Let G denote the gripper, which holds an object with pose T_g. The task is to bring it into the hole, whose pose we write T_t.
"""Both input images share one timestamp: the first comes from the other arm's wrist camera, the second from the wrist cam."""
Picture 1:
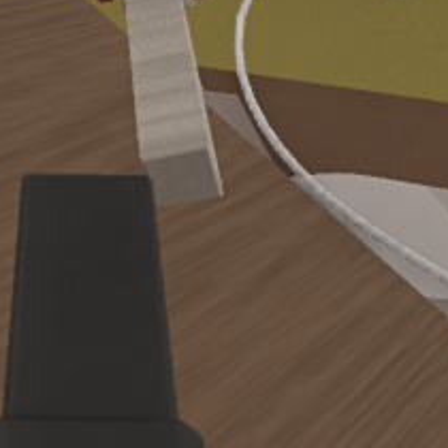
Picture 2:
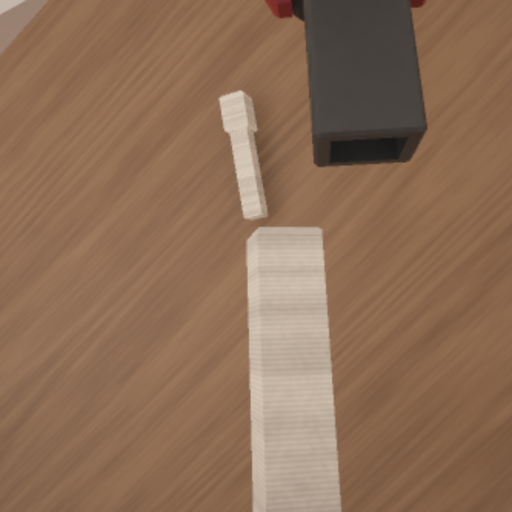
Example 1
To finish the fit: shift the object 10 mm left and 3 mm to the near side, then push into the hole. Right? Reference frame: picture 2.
Not yet. That move goes the wrong way. Roll the object 16 degrees counterclockwise, as seen from its tail end. Move the object 10 mm right and 3 mm to the near side. Then slide it straight in.
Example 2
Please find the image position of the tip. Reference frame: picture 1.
(182, 178)
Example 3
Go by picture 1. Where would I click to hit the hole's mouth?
(86, 219)
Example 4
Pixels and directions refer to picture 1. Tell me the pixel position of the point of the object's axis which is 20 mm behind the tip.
(163, 56)
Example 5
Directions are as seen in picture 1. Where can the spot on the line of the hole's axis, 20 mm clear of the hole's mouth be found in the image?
(84, 77)
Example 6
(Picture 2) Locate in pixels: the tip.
(282, 232)
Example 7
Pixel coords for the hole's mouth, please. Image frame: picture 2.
(366, 150)
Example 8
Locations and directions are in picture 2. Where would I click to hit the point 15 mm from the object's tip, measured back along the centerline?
(288, 367)
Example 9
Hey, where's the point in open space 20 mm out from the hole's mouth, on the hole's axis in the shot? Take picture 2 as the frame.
(384, 331)
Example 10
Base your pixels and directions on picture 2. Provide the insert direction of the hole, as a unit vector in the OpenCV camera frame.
[-0.03, -0.94, 0.33]
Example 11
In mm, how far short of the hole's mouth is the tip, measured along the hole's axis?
8 mm
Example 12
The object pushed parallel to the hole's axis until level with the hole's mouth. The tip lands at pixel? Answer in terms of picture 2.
(279, 164)
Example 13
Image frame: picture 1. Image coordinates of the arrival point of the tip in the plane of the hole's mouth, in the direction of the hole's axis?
(193, 248)
